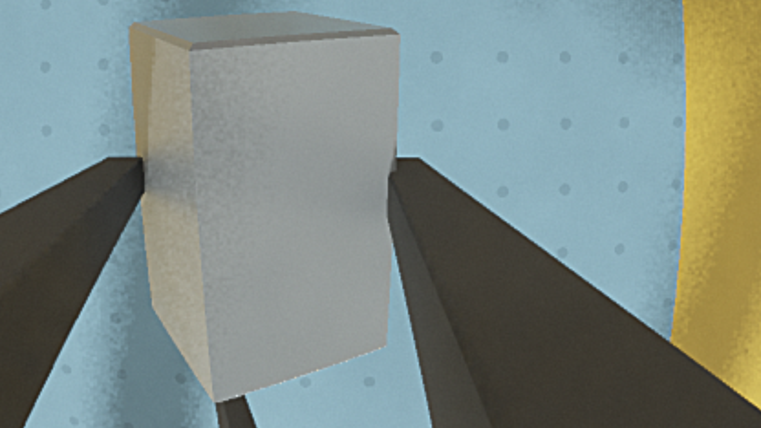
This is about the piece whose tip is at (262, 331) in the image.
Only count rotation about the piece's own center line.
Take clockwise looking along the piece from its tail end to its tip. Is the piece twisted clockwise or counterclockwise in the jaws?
Counterclockwise

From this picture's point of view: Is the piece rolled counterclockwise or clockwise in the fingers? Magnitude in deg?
Counterclockwise, 30°
